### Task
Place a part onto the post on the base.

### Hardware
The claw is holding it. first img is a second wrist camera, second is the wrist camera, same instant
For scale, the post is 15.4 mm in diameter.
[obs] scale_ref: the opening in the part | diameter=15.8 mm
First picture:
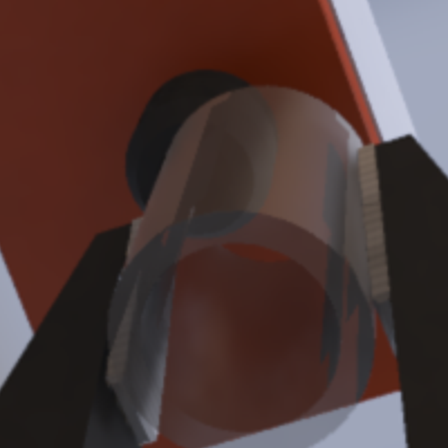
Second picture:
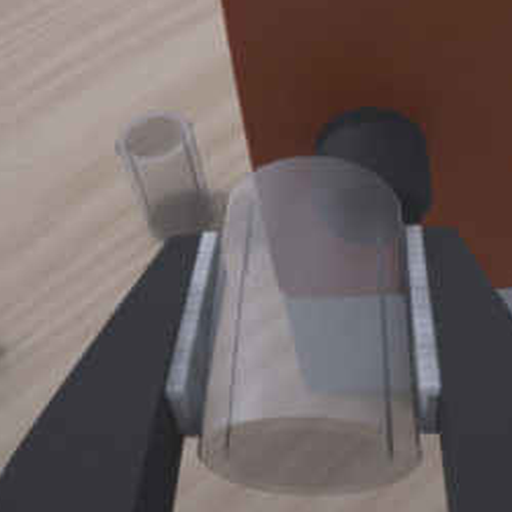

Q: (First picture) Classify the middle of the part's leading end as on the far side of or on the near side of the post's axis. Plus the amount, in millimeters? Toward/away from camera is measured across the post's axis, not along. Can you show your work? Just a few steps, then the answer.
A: The first picture: leading end at (267, 186), post at (195, 178)
The second picture: leading end at (314, 217), post at (373, 216)
Let g be the gap along the axis, d the offset away from the first picture's camera, and s the offset to the right in the first picture
s ≈ 7.3 mm
In the first picture it looks -1.5 mm out along the axis: 0.39 g + 0.92 d - 0.06 s = -1.5
In the second picture it looks -0.1 mm out along the axis: 0.75 g - 0.55 d - 0.37 s = -0.1
Solving: g = 2.0 mm, d = -2.0 mm
Final answer: near side, 2.0 mm
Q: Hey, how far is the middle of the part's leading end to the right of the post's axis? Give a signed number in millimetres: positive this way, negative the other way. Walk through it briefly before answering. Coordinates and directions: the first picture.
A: Leading end at (267, 186), post at (195, 178)
Gap along the axis ≈ 2.0 mm
Pushed straight on, it lands at (269, 179)
Its miss has a component of 71.9 px right
Scale that way ≈ 9.89 px/mm
Offset = 71.9 / 9.89 = 7.3 mm
Final answer: 7.3
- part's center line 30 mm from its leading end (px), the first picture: (241, 332)
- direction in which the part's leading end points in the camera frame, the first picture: [0.09, -0.15, 0.98]
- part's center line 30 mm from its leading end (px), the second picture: (309, 453)
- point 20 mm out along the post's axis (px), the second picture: (380, 355)
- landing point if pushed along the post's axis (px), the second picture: (314, 205)
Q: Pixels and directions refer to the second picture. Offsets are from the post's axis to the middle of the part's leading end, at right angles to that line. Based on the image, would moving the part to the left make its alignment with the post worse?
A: Yes
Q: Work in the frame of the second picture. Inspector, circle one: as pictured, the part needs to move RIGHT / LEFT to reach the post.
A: Right
